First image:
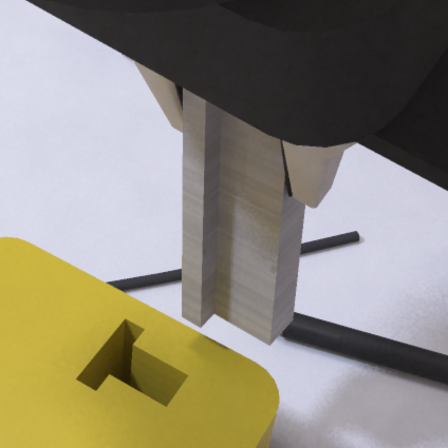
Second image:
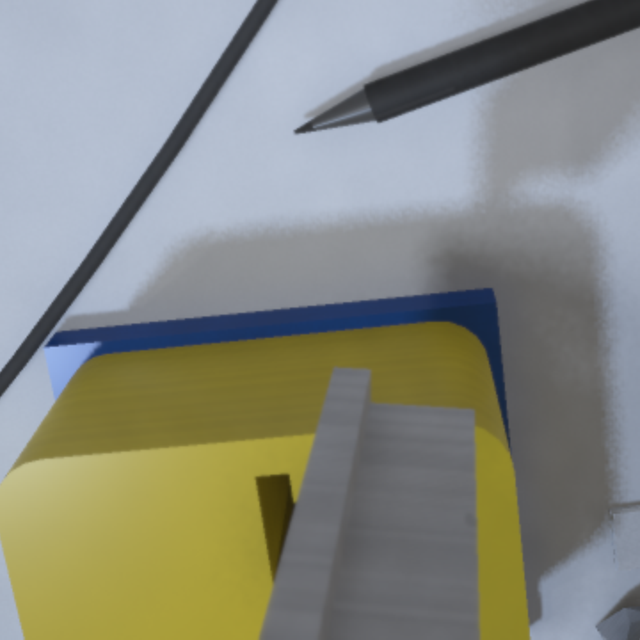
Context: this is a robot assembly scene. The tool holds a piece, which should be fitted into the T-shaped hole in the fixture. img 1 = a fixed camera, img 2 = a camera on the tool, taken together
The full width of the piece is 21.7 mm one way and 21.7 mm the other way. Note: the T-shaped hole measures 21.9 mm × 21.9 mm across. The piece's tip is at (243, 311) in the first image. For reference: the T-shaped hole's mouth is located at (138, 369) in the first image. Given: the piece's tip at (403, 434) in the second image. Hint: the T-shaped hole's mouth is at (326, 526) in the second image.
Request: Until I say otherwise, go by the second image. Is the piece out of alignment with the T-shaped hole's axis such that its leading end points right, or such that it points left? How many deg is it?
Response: 5 degrees right
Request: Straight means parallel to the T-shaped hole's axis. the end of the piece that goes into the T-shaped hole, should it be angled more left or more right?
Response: left
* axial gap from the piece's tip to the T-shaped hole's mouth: 9.8 mm
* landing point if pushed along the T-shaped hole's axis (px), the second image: (401, 400)
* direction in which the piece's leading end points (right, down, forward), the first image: [0.03, 0.80, 0.59]
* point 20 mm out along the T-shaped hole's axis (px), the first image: (143, 316)
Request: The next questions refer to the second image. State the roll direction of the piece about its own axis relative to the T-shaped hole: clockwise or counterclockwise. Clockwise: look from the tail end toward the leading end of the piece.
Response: clockwise
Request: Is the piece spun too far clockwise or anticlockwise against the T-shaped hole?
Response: clockwise
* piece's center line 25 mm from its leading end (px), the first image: (248, 237)
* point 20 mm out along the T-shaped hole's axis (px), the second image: (318, 617)
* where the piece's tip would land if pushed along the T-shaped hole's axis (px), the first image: (239, 336)
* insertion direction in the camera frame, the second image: [0.03, -0.22, 0.98]
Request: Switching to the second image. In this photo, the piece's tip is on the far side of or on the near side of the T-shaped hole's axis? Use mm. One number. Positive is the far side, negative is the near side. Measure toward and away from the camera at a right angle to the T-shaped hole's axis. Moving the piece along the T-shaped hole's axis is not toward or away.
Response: -24.7
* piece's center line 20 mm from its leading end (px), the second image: (393, 521)
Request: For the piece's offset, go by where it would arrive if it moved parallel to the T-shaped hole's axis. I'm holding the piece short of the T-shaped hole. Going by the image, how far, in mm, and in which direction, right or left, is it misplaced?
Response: 12.0 mm, right
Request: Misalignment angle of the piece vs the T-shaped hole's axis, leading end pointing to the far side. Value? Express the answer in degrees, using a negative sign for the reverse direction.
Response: -1
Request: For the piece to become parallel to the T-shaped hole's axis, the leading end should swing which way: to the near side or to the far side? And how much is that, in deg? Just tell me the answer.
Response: 1 degree to the far side
